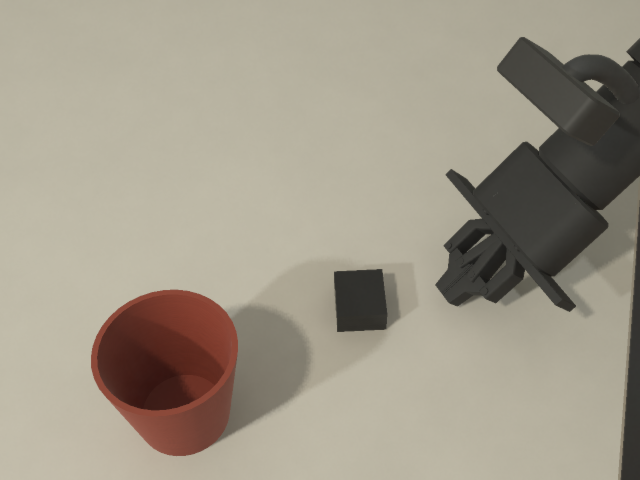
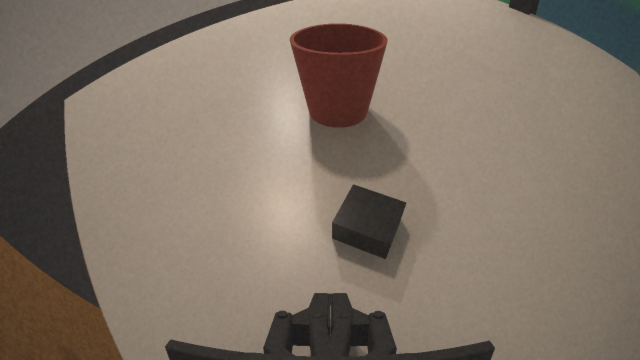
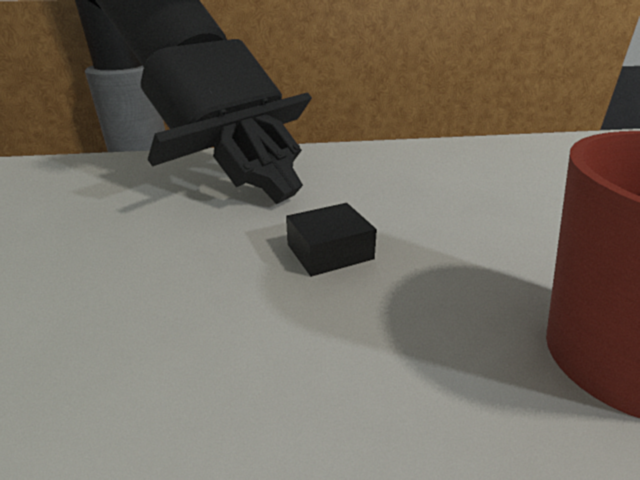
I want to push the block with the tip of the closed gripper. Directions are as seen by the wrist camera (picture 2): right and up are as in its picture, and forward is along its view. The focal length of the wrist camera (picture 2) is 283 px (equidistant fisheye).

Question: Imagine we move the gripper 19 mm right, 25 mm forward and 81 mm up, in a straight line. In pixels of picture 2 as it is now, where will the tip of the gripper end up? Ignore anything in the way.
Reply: [361, 153]

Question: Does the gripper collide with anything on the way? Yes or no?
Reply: No

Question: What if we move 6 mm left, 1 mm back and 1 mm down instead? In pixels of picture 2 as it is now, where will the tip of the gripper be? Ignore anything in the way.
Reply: [318, 306]

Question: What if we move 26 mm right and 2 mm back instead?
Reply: [380, 303]
